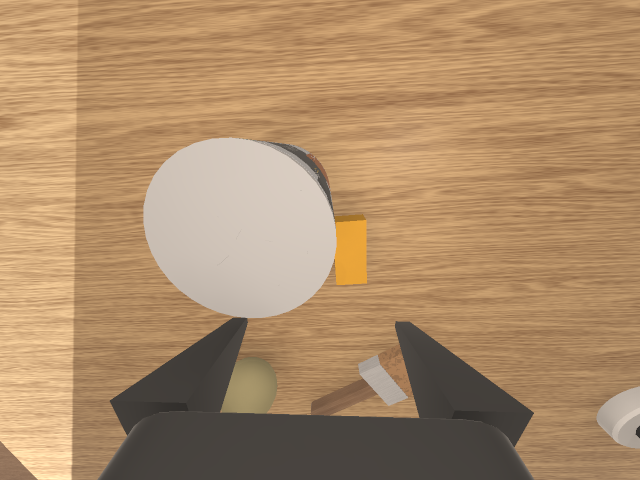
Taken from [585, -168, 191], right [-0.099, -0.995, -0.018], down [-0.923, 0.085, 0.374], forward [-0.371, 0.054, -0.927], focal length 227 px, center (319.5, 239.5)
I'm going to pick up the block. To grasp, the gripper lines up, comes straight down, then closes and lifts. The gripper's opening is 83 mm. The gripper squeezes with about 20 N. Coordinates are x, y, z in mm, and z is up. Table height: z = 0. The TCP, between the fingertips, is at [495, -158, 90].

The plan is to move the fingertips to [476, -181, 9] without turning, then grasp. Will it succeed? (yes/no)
yes

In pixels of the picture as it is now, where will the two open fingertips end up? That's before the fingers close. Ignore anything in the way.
[303, 273] and [394, 274]

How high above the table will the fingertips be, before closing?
9 mm

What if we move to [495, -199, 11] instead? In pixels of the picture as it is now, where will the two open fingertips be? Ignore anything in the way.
[322, 253] and [417, 255]

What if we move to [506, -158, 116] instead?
[223, 341] and [413, 346]
